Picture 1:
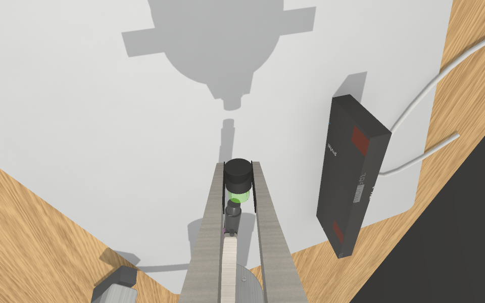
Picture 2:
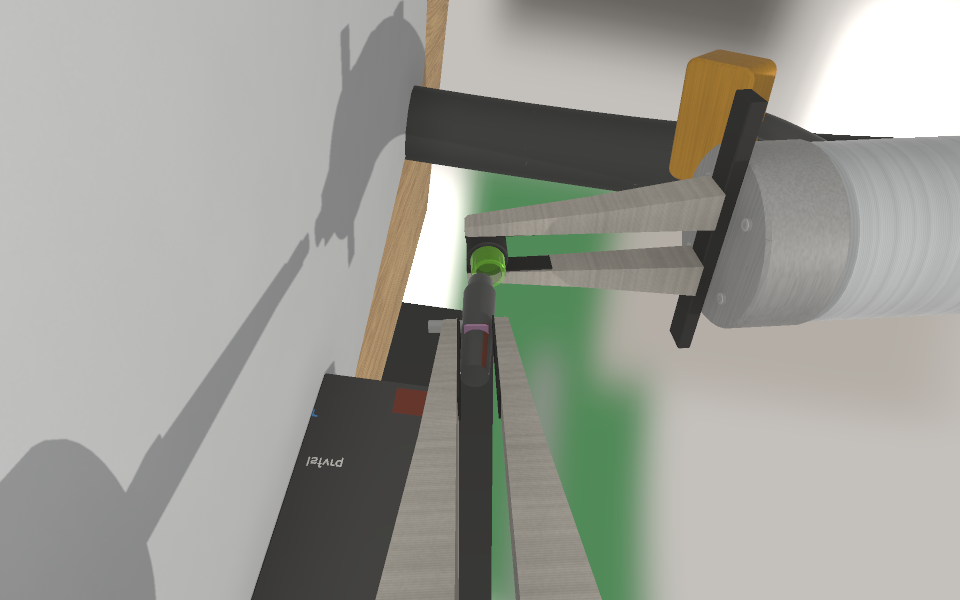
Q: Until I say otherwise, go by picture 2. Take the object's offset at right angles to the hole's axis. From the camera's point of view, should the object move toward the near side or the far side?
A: Toward the far side.
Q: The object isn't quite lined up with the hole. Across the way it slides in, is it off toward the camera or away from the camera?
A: toward
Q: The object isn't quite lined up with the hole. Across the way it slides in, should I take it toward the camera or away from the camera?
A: away
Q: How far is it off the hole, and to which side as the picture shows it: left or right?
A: 3.1 mm to the left
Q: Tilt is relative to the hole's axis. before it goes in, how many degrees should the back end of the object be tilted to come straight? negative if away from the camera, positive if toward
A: -6°
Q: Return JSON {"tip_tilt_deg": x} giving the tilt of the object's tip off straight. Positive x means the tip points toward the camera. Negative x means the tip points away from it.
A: {"tip_tilt_deg": -6}
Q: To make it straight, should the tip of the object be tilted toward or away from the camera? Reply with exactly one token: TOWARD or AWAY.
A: TOWARD
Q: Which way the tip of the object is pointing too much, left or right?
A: It points too much to the right.
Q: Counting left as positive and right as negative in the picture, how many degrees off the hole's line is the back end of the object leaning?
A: 4°
